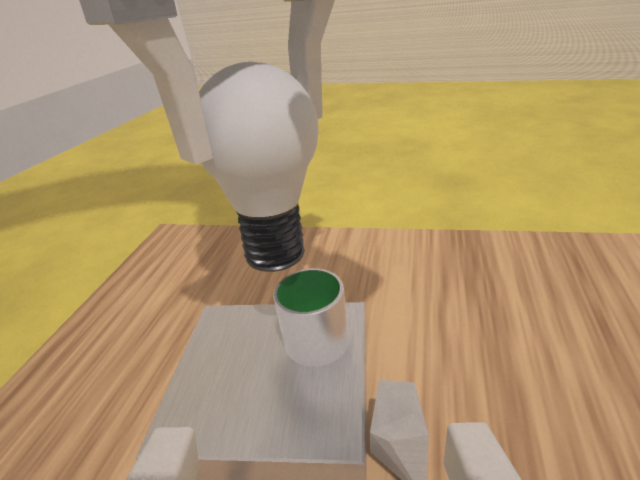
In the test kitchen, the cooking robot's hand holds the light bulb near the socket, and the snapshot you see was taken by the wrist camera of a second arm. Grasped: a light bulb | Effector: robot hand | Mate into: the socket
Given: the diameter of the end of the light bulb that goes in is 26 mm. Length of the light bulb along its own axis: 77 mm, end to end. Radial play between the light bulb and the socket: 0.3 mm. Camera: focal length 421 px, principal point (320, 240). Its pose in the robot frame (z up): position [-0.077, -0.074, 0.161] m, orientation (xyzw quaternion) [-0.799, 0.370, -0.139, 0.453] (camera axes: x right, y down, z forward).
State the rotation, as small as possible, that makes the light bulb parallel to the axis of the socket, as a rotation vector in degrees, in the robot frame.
[0, -3, 0]
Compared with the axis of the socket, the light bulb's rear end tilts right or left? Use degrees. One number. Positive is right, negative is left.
+3
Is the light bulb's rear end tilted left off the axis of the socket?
no
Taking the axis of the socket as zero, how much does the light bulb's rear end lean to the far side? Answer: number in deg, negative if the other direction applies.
+2
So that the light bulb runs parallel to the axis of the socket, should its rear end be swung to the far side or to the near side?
near side
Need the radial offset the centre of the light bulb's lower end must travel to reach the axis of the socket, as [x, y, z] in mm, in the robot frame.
[-0.1, -18.6, 0.0]
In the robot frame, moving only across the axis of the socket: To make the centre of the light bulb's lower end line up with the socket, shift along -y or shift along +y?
-y
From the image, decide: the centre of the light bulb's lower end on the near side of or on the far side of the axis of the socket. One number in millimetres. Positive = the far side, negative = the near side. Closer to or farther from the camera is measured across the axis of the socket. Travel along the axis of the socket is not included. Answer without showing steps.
+15.1
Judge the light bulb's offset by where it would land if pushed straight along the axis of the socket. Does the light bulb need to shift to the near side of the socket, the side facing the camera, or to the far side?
near
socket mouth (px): (308, 289)
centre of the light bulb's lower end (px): (275, 255)
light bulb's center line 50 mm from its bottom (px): (257, 142)
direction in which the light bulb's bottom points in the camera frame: [0.08, 0.85, 0.52]
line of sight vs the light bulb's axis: 57 degrees
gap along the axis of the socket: 9.5 mm
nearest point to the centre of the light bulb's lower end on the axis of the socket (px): (305, 271)
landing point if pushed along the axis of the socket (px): (279, 273)
